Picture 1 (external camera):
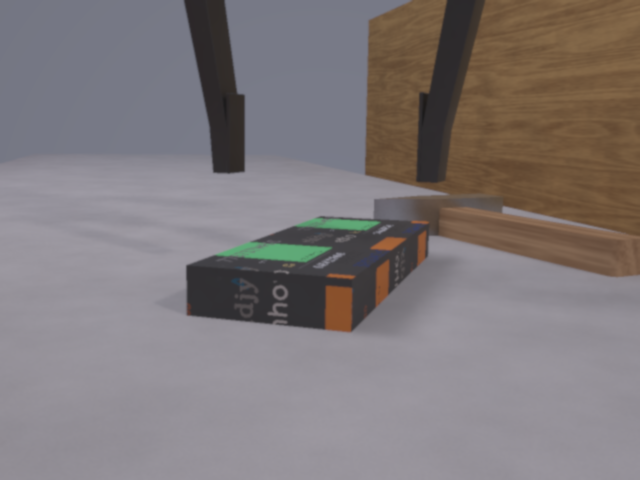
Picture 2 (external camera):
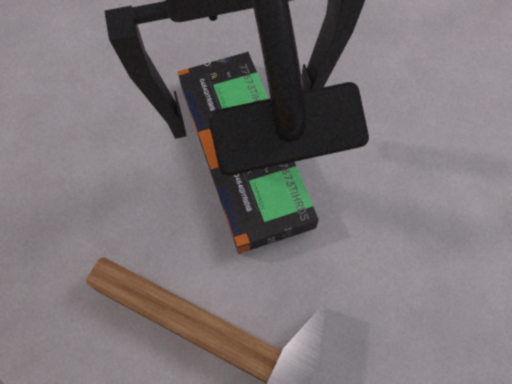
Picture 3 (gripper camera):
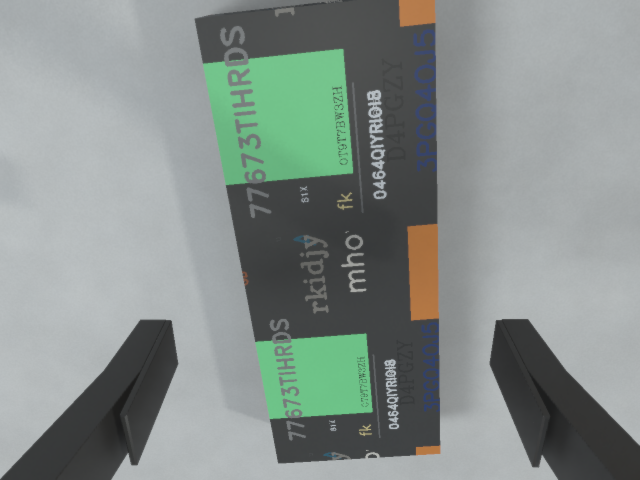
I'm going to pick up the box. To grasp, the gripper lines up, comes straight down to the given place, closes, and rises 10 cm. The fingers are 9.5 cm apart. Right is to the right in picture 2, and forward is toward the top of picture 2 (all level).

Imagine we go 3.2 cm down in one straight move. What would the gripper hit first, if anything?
Nothing
